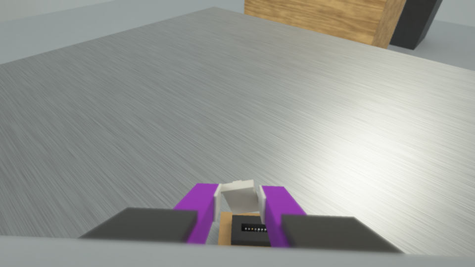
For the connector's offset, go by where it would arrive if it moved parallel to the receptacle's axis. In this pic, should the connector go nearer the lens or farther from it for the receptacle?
Nearer
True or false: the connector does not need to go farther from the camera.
True
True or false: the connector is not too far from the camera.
False
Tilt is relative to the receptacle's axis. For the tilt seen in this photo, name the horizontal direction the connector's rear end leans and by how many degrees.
Left, 17°
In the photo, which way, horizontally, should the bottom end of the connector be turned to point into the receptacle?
Left
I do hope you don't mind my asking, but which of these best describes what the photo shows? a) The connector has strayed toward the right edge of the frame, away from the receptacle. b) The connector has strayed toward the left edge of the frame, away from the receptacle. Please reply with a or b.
b
